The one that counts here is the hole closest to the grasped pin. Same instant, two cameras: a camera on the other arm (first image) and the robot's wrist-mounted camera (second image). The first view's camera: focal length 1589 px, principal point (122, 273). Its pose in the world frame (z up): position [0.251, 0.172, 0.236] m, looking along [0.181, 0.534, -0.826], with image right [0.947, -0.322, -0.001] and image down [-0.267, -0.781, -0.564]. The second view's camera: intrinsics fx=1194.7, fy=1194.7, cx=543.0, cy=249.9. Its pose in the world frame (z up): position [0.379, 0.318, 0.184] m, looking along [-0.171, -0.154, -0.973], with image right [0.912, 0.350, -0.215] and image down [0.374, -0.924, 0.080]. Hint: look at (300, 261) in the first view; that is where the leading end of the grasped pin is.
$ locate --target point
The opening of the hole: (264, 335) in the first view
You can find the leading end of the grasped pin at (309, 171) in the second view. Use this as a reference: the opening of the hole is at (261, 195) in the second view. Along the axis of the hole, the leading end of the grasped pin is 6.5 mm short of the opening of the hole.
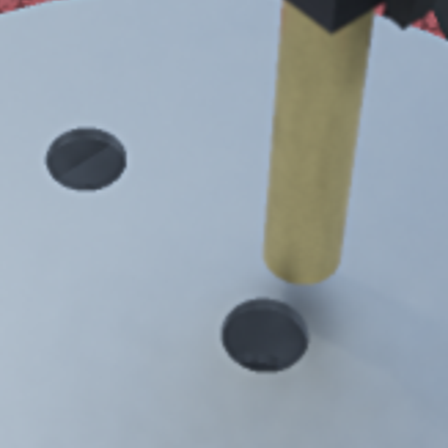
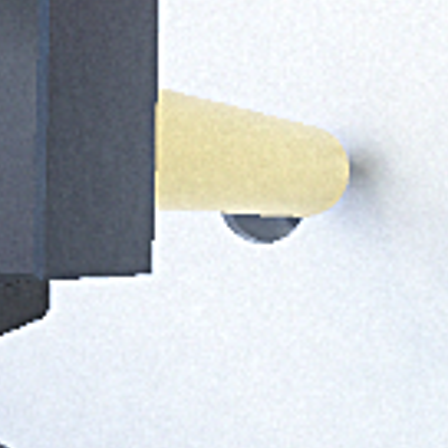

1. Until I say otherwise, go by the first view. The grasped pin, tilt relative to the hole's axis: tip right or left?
Right
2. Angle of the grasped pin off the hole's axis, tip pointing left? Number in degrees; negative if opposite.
-2
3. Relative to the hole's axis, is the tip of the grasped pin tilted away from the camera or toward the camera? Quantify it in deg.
4° toward
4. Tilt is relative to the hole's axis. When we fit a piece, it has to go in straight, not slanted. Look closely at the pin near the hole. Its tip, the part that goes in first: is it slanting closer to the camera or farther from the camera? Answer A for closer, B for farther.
A
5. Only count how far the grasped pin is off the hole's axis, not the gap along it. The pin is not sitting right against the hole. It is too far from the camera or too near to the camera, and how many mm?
Too far from the camera, by 9.9 mm.
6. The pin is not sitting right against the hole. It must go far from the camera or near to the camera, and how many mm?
Near to the camera, by 9.9 mm.
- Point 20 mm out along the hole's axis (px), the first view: (275, 259)
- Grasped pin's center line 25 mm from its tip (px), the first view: (313, 147)
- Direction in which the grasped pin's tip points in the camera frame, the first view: [0.02, 0.63, 0.78]
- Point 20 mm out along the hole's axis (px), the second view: (188, 201)
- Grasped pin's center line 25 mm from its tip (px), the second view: (224, 158)
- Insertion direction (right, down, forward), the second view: [0.22, -0.08, 0.97]
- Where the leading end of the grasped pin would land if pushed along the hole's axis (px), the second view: (329, 170)
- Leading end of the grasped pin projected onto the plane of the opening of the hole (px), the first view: (297, 285)
